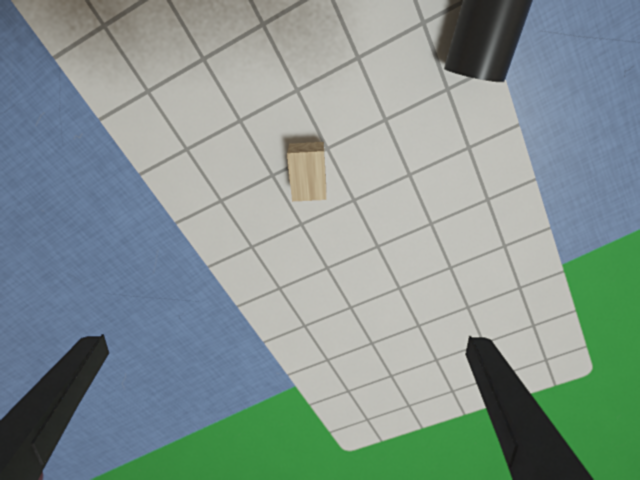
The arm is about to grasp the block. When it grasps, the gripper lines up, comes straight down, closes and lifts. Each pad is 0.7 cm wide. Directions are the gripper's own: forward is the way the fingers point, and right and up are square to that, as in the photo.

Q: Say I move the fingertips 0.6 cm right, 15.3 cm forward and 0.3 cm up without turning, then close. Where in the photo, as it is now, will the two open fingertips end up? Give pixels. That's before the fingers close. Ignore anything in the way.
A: [231, 152] and [401, 152]

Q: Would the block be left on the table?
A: Yes
